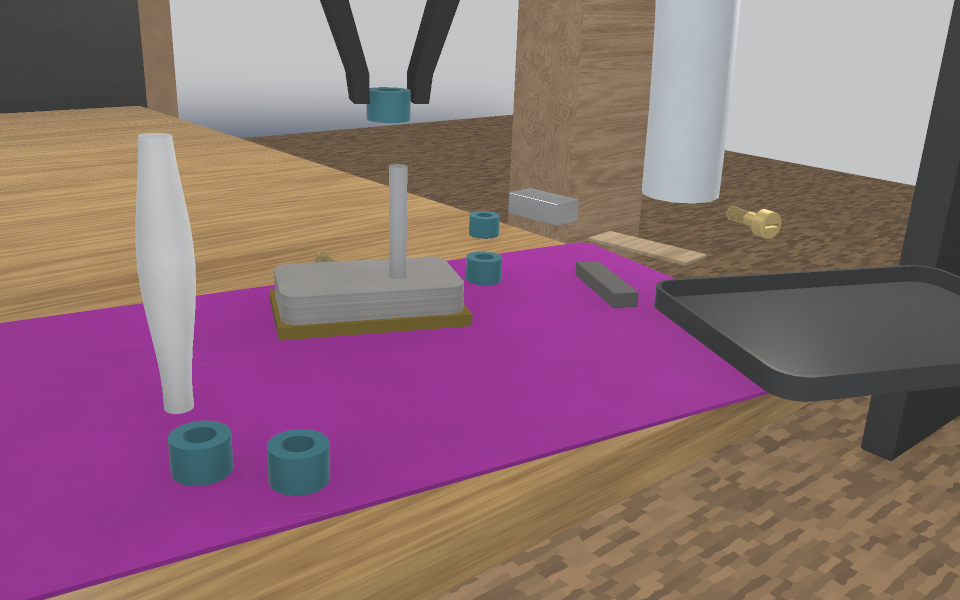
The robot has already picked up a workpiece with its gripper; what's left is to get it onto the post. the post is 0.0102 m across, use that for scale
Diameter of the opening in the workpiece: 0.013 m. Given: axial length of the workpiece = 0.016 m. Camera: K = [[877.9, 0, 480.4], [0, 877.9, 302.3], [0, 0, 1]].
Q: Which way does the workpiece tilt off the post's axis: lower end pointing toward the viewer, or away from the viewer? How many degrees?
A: 0°
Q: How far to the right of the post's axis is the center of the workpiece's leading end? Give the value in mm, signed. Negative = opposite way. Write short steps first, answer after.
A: Lower end at (388, 119), post at (398, 165)
Gap along the axis ≈ 26.1 mm
Pushed straight on, it lands at (388, 166)
Its miss has a component of 9.9 px to the left
Scale that way ≈ 1.78 px/mm
Offset = 9.9 / 1.78 = 5.6 mm
Answer: -5.6
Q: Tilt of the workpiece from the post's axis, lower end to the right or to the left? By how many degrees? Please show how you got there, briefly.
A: Lower end at (388, 119)
10 mm back along its center line: (388, 101)
If it were straight, that would be at (388, 101)
The difference has a component of 0.0 px to the right
At about 1.84 px/mm, that's 0.0 / 1.84 = 0.0 mm
Its tail end leans asin(0.0 / 10) = 0° that way
Answer: 0°
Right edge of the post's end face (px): (407, 166)
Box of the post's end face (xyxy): [389, 164, 407, 167]
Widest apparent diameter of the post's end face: 18 px
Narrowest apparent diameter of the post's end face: 4 px
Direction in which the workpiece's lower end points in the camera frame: [-0.04, 0.94, 0.34]
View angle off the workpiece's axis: 82°
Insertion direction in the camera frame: [-0.04, 0.94, 0.34]
